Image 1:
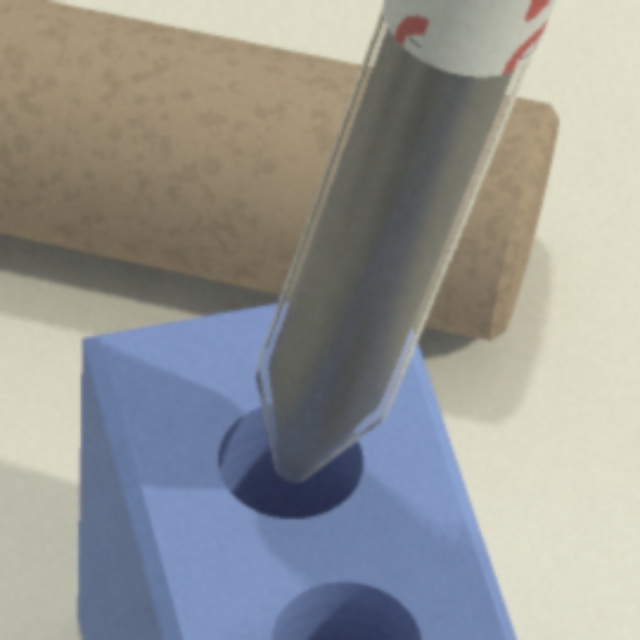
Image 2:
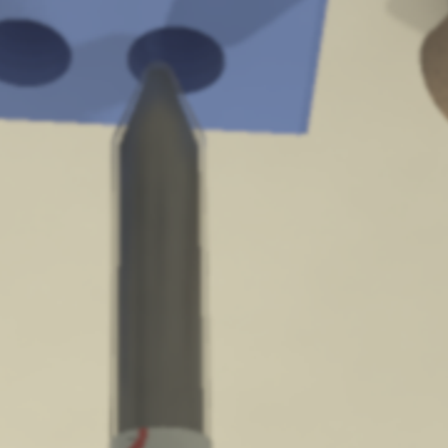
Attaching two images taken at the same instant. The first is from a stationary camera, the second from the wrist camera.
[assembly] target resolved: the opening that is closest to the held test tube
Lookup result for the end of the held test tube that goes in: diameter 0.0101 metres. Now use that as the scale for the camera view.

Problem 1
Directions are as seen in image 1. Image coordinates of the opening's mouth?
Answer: (290, 460)
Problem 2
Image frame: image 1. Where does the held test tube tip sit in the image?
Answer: (291, 469)
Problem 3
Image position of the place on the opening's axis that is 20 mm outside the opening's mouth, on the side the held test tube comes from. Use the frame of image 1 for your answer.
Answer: (309, 285)
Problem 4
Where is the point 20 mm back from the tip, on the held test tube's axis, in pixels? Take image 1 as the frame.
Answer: (365, 275)
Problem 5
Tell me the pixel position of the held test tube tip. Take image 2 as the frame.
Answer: (158, 67)
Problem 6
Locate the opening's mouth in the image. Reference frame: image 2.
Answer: (176, 61)
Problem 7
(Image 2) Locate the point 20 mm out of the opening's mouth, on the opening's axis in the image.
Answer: (168, 205)
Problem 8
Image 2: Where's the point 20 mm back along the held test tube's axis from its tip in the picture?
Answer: (159, 234)
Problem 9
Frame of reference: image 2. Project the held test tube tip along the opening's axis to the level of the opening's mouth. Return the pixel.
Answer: (159, 57)
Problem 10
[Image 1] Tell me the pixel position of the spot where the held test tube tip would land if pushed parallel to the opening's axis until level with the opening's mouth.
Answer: (290, 481)
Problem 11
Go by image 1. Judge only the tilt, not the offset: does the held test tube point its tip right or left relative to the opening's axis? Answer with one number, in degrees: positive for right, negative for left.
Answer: -10.2
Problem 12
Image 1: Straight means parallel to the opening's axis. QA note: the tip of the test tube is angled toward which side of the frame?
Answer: Left
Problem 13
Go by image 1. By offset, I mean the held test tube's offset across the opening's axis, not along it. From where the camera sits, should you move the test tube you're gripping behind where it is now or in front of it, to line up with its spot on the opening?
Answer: Behind
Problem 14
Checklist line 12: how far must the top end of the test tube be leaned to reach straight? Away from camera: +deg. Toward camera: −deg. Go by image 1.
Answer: -7.0°
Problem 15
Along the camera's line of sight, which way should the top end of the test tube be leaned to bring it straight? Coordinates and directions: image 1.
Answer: Toward the camera
